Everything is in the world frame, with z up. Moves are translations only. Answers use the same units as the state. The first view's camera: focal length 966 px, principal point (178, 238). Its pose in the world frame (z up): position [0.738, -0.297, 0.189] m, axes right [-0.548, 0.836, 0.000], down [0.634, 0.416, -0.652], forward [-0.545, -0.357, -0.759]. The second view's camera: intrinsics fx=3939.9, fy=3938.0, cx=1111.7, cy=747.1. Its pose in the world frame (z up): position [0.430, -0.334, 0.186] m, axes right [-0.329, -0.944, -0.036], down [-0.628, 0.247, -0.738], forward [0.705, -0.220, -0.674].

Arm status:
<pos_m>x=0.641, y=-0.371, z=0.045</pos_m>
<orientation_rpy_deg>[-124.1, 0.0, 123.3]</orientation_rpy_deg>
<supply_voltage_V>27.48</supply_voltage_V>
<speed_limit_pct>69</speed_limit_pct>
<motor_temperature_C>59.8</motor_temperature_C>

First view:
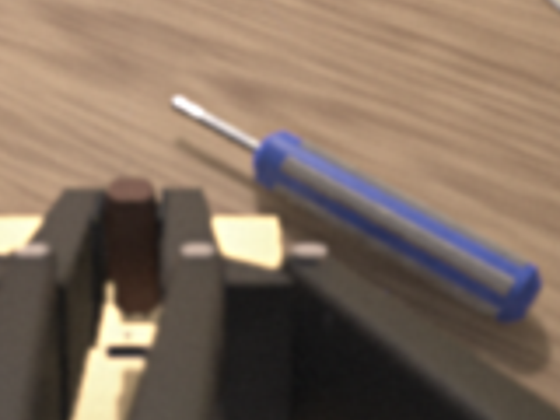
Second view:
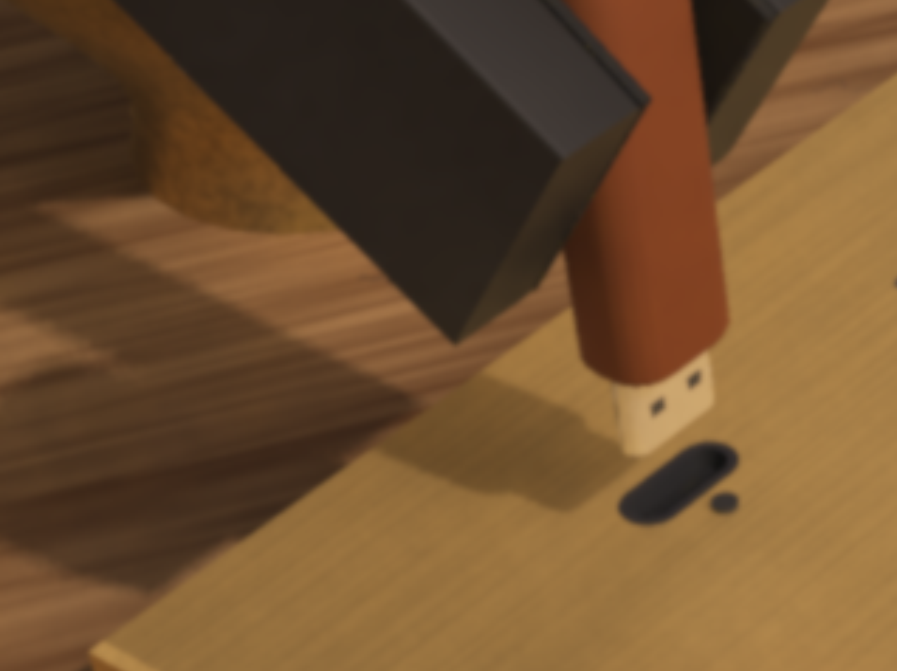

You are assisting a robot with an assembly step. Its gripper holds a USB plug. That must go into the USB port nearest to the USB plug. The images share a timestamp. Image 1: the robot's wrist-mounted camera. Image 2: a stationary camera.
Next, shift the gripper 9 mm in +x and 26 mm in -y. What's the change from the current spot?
x=0.009, y=-0.026, z=0.000
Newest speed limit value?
69%
